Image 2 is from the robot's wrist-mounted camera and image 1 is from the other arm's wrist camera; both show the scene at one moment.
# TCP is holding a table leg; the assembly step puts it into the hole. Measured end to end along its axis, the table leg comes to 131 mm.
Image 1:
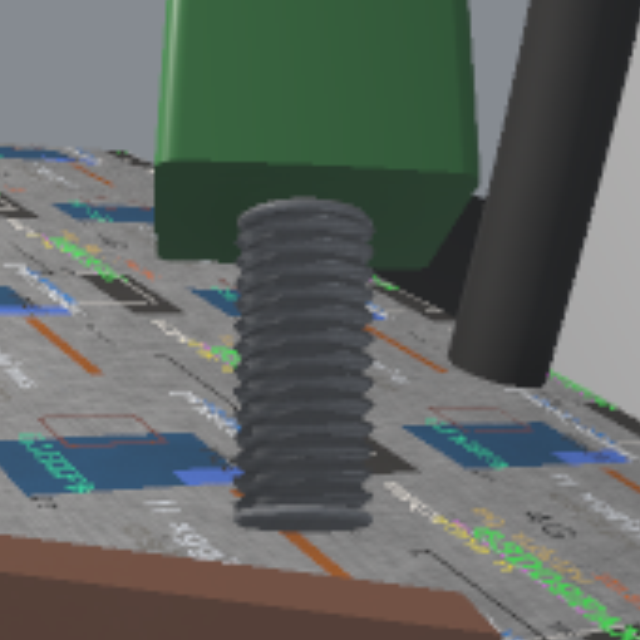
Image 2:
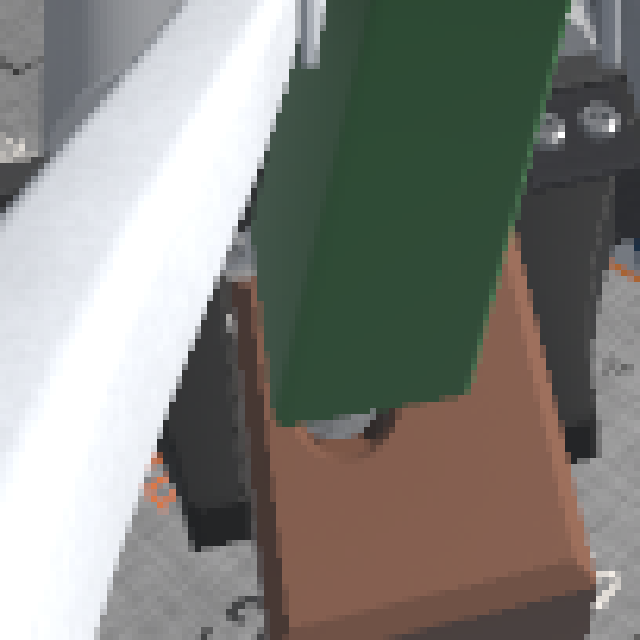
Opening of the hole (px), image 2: [345, 400]
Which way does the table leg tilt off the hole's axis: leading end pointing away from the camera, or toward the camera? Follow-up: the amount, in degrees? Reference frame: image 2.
0 degrees
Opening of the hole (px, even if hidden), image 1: [278, 583]
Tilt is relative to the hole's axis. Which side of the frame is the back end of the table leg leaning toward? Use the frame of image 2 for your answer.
Right
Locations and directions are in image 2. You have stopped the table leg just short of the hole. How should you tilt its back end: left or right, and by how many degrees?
Left, 7°
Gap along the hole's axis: 4.3 mm
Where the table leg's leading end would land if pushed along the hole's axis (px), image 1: [295, 586]
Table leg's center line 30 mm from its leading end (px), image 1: [305, 120]
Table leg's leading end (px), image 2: [336, 394]
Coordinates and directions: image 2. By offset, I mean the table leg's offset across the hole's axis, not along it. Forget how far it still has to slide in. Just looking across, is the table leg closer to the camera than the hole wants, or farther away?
closer
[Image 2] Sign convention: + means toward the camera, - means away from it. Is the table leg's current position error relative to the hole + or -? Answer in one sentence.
The error is +.
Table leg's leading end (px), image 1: [302, 525]
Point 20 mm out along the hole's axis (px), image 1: [314, 298]
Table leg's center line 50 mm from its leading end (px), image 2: [391, 168]
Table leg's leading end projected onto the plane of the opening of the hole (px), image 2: [336, 411]
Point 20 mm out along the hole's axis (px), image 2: [345, 318]
